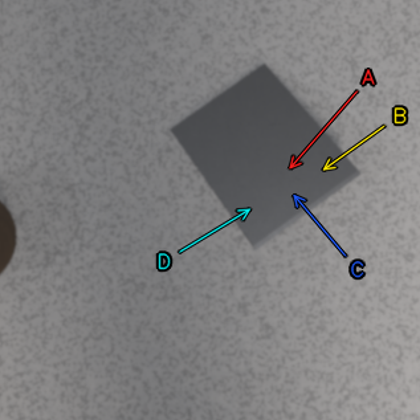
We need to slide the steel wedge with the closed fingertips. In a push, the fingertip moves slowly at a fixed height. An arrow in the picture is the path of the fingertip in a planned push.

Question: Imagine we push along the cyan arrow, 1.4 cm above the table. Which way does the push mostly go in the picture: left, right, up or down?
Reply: right

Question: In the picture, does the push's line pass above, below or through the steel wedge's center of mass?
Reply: Below it

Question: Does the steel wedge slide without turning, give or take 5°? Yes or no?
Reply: No
